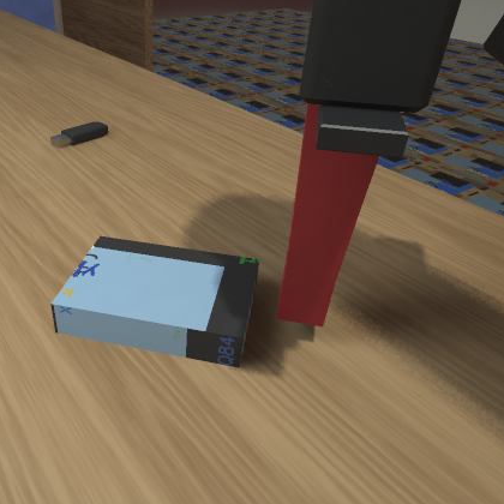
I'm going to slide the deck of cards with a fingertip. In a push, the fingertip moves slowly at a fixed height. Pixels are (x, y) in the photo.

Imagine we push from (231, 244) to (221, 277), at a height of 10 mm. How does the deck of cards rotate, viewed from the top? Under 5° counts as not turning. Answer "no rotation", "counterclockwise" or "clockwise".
clockwise

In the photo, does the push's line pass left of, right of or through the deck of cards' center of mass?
Right of it

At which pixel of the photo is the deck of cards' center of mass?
(162, 294)

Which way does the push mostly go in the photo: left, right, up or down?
down
